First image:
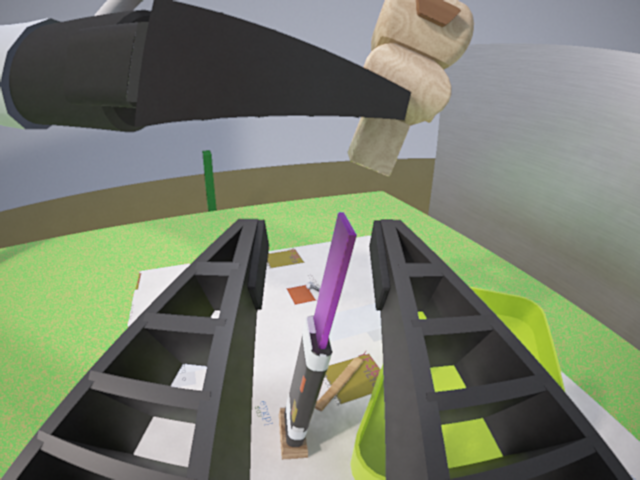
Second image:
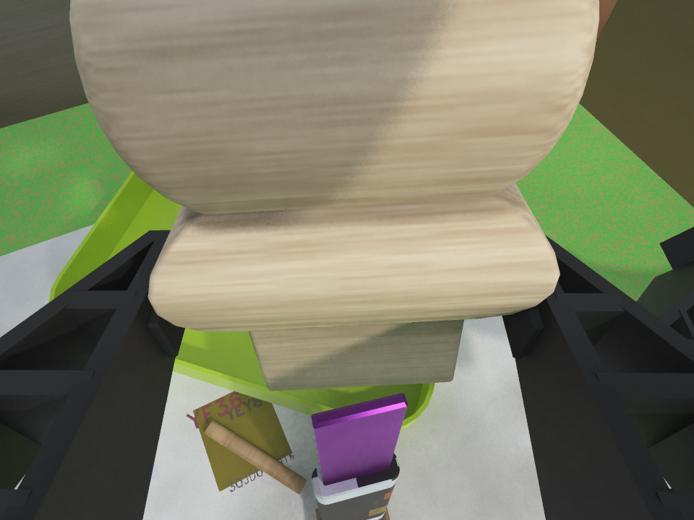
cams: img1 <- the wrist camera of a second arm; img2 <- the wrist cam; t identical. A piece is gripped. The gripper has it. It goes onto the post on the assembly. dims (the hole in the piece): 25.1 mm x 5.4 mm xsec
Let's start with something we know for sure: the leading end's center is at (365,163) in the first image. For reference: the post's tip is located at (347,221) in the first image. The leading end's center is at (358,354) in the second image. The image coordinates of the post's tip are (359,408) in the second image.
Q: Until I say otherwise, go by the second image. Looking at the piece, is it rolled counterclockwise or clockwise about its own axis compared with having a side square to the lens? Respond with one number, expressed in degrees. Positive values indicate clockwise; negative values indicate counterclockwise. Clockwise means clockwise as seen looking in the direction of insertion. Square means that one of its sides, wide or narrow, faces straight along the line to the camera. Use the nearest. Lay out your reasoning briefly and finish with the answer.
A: Across its leading end, its midline runs from (271,358) to (446,349)
Square to the camera, that would run from (271,360) to (446,348)
So it's rolled about 1° clockwise
Answer: 1

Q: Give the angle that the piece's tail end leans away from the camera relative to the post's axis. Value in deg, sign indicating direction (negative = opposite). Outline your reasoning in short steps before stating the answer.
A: If it were straight, the piece would be seen about 27° from end-on
It's seen about 36° from end-on
Its tail end leans 36 - 27 = 9° away from the camera, so its leading end points towards the camera
Answer: 9

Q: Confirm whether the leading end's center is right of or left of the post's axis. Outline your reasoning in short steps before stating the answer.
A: Leading end at (358,354), post at (359,408)
Gap along the axis ≈ 24.6 mm
Pushed straight on, it lands at (356,401)
Its miss has a component of 3.9 px left
Scale that way ≈ 4.19 px/mm
Offset = 3.9 / 4.19 = 0.9 mm
Answer: Left

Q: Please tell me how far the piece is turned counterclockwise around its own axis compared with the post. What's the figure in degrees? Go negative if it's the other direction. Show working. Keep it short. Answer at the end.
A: Across its leading end, its midline runs from (271,358) to (446,349)
Matched to the post, that would run from (271,374) to (441,334)
So it's rolled about 12° clockwise
Answer: -12

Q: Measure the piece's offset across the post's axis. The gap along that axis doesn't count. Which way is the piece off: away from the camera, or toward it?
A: away

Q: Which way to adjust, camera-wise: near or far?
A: Near.

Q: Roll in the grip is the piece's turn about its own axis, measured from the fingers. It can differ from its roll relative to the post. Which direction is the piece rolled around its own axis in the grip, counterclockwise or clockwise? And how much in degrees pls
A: Counterclockwise, 1°
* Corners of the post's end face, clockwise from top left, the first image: (339,211), (344,212), (356,232), (350,231)
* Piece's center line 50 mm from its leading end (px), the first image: (412,46)
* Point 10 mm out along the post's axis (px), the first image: (352,198)
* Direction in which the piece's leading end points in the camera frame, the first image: [-0.34, 0.87, 0.34]
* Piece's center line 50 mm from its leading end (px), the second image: (340,104)
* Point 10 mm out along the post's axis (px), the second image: (361,392)
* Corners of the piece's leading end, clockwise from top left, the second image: (275,329), (439,320), (454,382), (266,392)
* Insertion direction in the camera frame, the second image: [0.00, 0.63, 0.77]
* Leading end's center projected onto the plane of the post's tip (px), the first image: (351,221)
